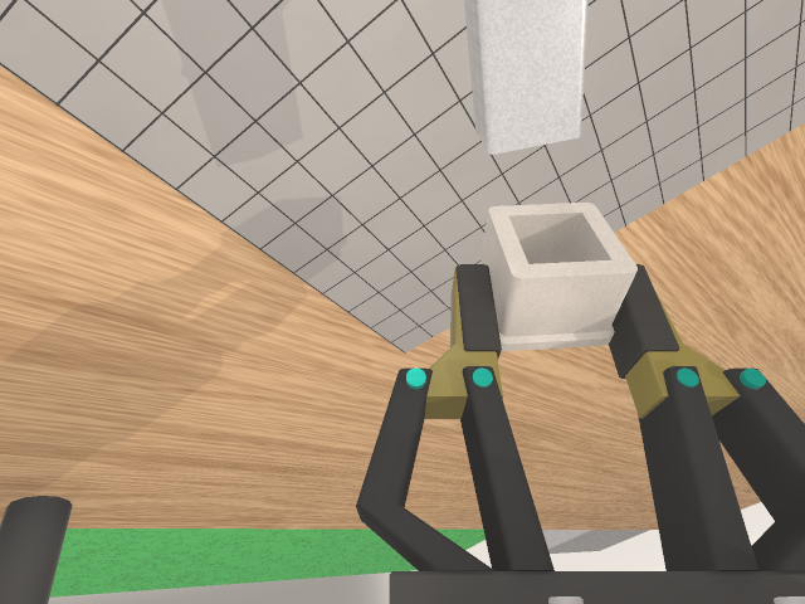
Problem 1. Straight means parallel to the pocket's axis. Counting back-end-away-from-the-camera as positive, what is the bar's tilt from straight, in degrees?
2 degrees
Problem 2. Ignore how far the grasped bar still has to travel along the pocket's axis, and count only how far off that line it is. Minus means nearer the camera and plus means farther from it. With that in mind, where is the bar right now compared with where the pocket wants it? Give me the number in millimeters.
+2.1 mm
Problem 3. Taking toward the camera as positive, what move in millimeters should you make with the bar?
2.1 mm
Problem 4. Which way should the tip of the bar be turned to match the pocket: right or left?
Left
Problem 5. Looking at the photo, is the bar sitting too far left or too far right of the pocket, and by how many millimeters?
Too far left, 13.5 mm
